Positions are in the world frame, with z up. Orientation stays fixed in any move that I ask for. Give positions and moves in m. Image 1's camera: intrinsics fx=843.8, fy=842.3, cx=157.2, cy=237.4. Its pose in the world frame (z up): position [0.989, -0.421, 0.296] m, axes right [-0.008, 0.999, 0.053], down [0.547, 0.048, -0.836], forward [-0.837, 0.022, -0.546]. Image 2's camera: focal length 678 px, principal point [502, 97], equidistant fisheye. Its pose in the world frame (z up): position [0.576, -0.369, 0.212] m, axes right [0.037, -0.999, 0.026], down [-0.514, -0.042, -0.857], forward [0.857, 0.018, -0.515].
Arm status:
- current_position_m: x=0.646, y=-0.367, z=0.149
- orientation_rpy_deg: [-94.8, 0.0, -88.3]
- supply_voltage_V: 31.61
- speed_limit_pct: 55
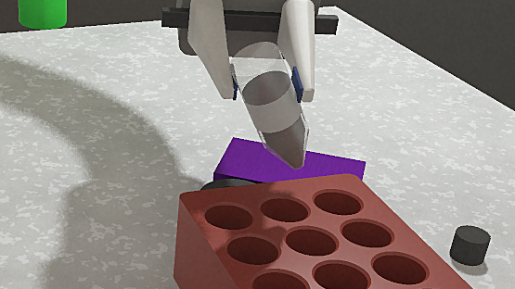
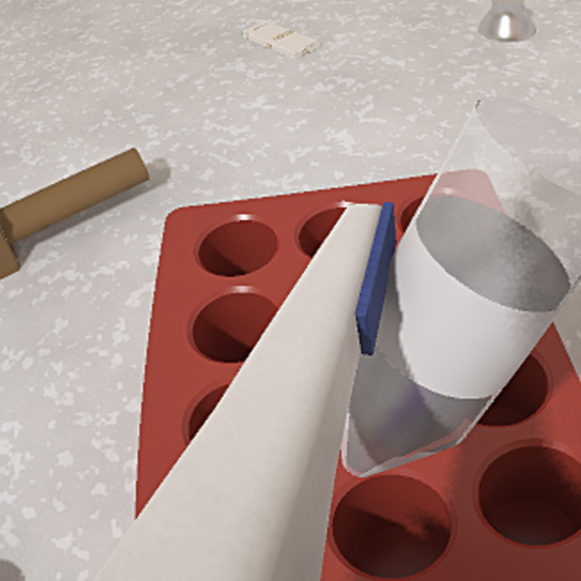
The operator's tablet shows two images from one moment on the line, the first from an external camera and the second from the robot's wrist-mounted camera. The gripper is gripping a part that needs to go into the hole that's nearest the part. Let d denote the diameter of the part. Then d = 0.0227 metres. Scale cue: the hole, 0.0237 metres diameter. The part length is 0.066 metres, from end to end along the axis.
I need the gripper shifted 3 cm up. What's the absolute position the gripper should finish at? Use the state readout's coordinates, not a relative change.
x=0.646, y=-0.367, z=0.179
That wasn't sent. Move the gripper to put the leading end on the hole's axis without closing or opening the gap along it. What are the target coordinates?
x=0.646, y=-0.370, z=0.149
